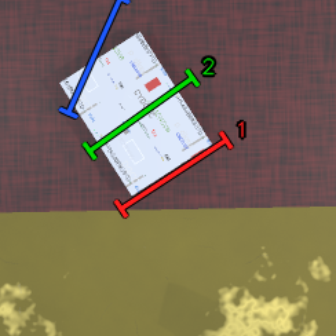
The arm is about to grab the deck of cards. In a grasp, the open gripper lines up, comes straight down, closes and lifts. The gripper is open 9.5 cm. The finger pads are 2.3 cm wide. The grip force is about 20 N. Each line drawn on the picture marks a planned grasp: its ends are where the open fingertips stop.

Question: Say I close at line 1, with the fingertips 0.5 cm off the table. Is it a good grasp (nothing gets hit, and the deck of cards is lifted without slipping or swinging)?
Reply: Yes
